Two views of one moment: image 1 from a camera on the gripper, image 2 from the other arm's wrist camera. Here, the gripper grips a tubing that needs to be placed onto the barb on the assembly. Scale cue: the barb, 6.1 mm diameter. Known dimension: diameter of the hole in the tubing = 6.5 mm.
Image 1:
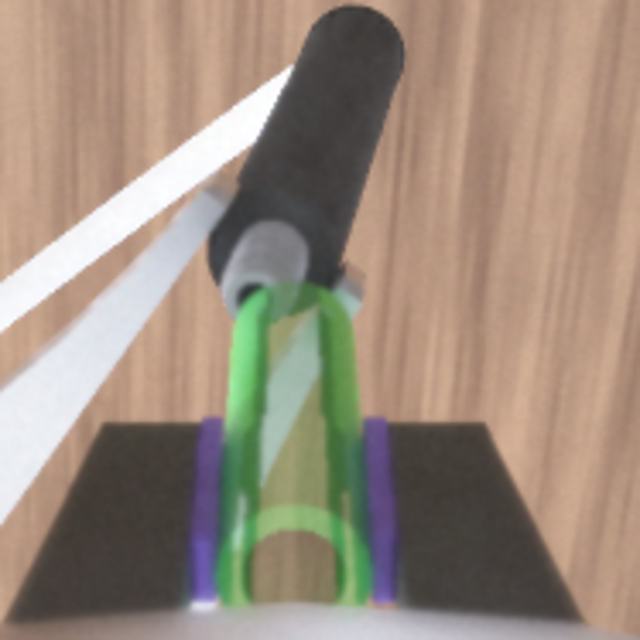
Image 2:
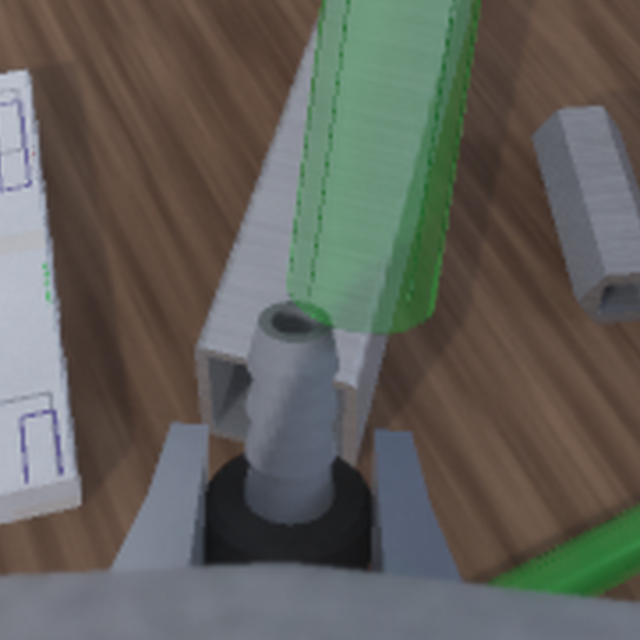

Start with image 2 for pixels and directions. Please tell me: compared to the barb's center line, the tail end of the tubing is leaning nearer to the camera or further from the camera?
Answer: further
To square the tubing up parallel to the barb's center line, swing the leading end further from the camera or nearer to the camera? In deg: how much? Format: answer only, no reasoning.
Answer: 3.2° further
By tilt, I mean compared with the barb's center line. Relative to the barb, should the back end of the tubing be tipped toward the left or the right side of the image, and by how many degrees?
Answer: Toward the left side, 4.9 degrees
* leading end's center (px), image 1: x=293, y=338
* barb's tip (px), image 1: x=254, y=300
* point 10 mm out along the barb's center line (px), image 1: x=239, y=338
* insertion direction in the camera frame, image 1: [0.10, -0.36, 0.93]
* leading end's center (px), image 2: x=359, y=296
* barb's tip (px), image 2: x=294, y=321
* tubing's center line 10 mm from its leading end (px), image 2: x=379, y=151
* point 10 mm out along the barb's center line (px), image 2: x=299, y=181
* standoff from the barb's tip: 0.20 cm
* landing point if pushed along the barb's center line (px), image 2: x=358, y=324
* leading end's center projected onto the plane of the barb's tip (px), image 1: x=296, y=330
